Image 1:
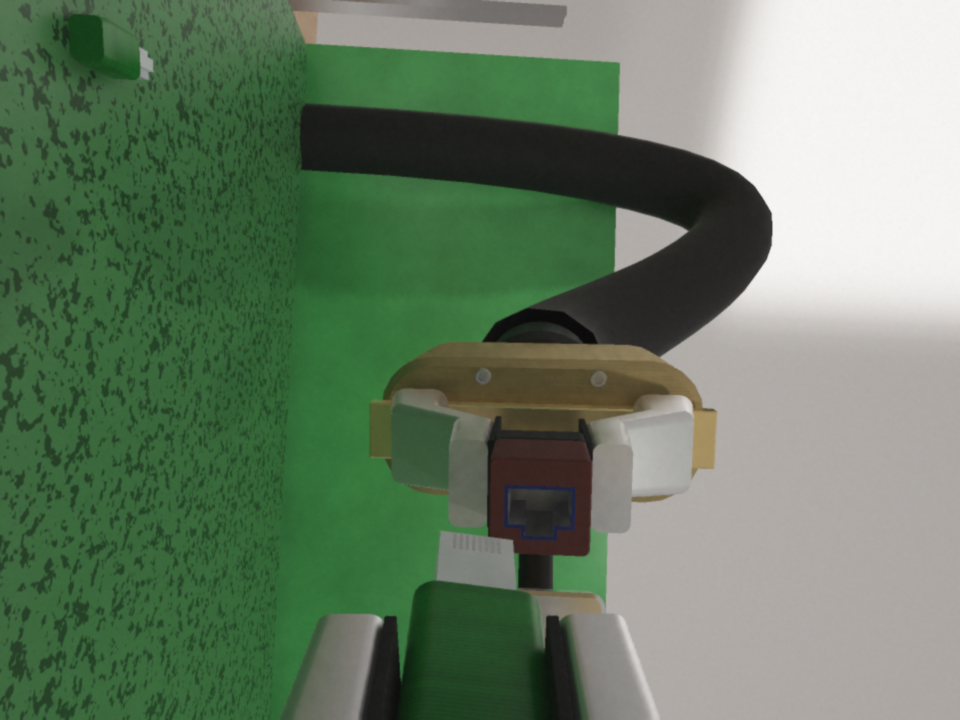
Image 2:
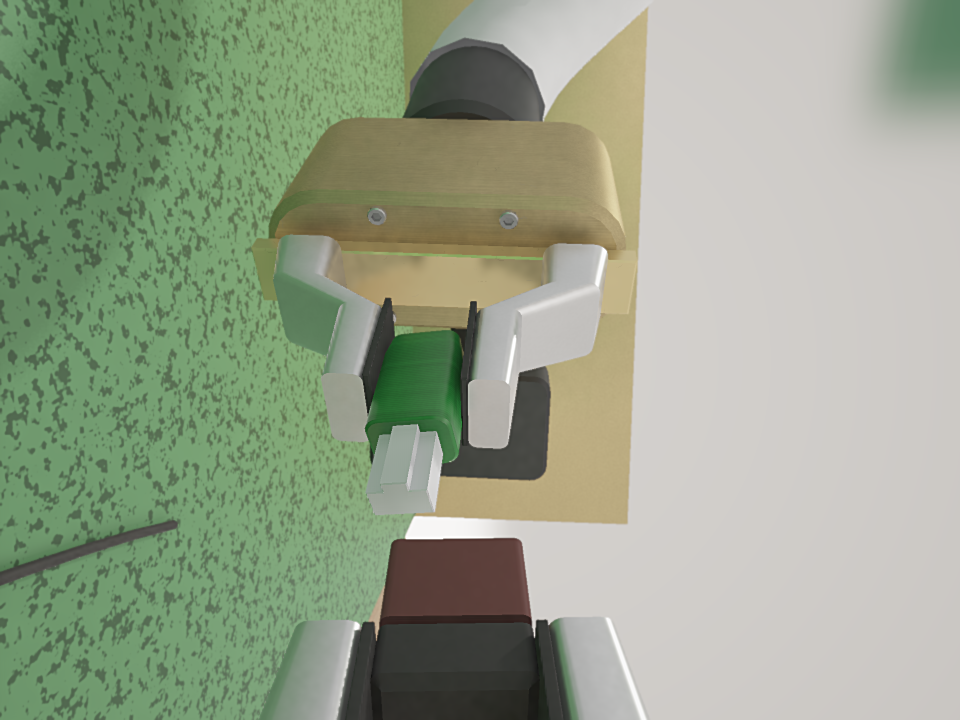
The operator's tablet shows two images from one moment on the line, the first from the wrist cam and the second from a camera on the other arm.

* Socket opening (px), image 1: (539, 507)
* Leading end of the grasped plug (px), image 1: (473, 551)
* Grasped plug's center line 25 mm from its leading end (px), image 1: (472, 679)
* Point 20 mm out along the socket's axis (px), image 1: (539, 547)
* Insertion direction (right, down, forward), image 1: [0.08, -0.11, 0.99]
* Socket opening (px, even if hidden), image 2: (457, 587)
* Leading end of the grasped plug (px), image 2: (400, 503)
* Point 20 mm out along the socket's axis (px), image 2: (457, 510)
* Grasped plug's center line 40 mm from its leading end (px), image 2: (427, 363)
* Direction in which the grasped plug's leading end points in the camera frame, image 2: [-0.06, 0.64, -0.77]
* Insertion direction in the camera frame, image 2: [0.02, 0.39, -0.92]
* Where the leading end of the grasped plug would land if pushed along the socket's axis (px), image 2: (388, 587)
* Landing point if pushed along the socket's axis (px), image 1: (484, 506)
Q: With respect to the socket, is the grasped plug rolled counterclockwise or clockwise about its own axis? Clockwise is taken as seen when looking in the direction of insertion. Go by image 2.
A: Clockwise
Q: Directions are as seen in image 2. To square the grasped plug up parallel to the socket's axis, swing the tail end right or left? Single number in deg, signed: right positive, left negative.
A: -3
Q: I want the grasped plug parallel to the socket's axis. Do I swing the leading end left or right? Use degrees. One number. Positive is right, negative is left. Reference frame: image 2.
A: 3
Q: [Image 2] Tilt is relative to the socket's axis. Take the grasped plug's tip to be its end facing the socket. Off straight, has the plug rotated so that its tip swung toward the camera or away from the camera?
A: Away from the camera
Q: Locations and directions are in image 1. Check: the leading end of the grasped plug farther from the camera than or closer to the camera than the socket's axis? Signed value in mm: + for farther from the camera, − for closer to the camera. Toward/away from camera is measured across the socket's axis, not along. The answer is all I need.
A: 1.2
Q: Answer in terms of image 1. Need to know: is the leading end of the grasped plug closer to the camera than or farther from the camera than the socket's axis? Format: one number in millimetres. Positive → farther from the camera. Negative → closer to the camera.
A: 1.2
